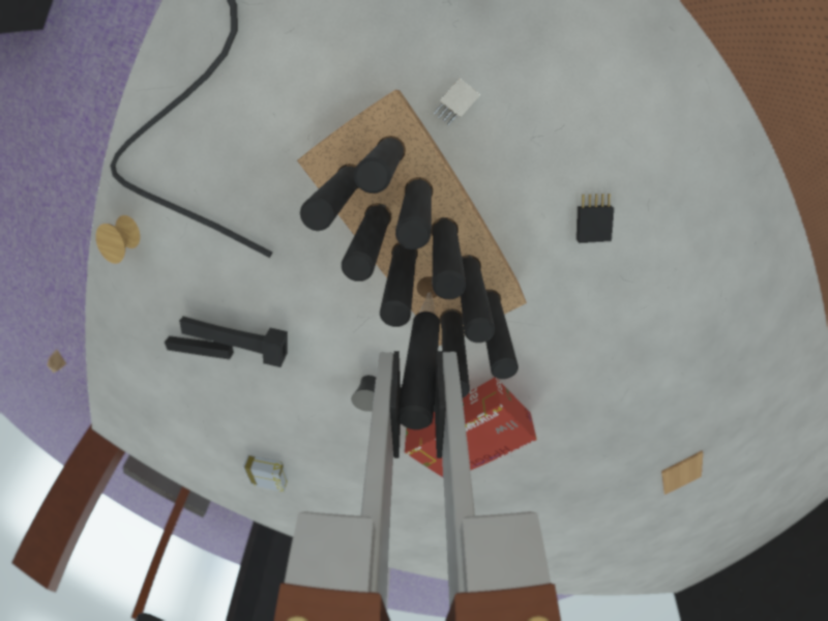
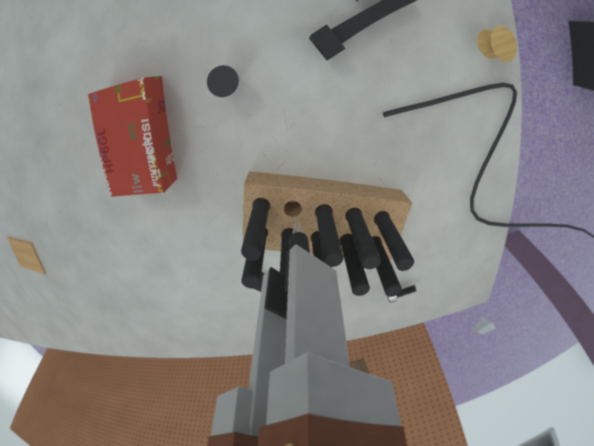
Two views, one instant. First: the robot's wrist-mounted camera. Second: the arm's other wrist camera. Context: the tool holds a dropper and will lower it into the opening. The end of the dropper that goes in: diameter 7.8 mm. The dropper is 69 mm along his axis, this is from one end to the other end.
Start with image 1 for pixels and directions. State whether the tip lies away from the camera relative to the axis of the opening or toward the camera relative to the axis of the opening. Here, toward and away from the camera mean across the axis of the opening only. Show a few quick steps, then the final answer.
Image 1: tip at (429,293), opening at (429,287)
Image 2: tip at (296,221), opening at (292,208)
Let g be the gap along the axis, d the offset away from image 1's camera, and s the offset to the right in image 1
s ≈ 0.2 mm
In image 1 it looks 2.5 mm out along the axis: 0.49 g + 0.87 d = 2.5
In image 2 it looks 7.2 mm out along the axis: 0.47 g - 0.56 d + 0.68 s = 7.2
Solving: g = 11.0 mm, d = -3.3 mm
Answer: toward

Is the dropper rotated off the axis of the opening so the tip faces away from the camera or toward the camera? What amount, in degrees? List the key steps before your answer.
If it were straight, the dropper would be seen about 30° from end-on
It's seen about 31° from end-on
Its rear end leans 31 - 30 = 1° away from the camera, so its tip points toward the camera
Answer: toward, 1°
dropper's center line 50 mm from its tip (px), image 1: (420,374)
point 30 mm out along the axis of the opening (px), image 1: (428,325)
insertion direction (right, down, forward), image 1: [0.04, -0.55, 0.84]
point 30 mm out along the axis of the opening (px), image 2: (292,235)
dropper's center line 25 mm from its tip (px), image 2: (298,243)
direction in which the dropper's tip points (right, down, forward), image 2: [-0.05, -0.49, 0.87]
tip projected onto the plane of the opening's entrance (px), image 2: (296,212)
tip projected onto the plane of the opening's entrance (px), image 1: (430,281)
